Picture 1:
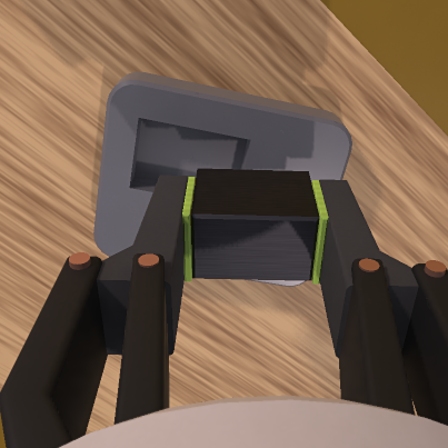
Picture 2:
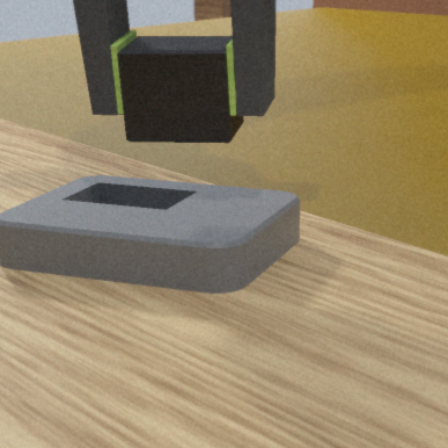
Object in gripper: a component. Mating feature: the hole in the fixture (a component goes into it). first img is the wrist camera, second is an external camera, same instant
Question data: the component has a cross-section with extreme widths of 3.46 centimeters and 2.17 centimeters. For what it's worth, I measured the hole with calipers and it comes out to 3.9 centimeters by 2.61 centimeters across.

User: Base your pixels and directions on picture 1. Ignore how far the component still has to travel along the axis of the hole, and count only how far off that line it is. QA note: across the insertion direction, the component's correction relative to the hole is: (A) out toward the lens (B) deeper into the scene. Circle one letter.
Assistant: A
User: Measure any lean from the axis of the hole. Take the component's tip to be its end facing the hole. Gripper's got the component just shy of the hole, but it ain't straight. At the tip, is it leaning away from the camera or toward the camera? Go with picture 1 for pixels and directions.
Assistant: Toward
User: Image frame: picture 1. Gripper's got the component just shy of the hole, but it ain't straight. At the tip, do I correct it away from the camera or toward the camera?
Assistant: Away
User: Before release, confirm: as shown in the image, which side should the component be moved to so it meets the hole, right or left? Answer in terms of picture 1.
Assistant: Left
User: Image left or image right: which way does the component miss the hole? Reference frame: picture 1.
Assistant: Image right
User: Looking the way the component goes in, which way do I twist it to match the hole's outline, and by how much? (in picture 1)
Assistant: Clockwise, 10.2°
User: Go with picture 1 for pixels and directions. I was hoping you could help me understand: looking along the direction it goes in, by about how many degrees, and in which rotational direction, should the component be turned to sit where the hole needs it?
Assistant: 10.2° clockwise
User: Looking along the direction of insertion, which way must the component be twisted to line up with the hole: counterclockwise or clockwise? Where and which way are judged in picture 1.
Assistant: clockwise
